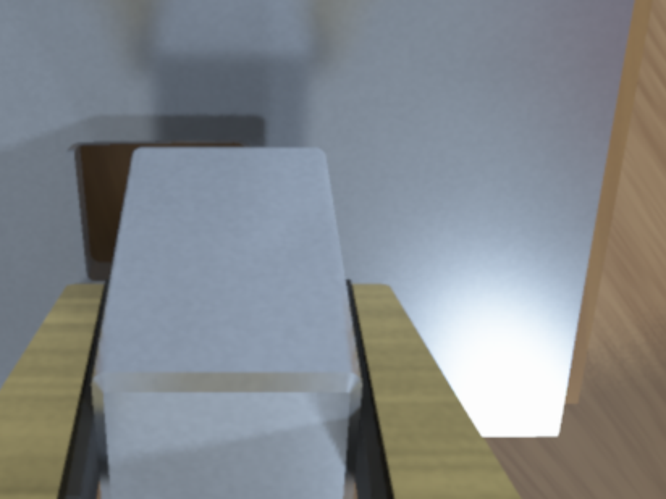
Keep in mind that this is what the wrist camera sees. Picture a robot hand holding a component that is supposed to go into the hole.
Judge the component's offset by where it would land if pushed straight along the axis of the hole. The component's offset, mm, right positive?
8.1 mm
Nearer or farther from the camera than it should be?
nearer
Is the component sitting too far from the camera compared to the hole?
No
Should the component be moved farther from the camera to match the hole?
Yes
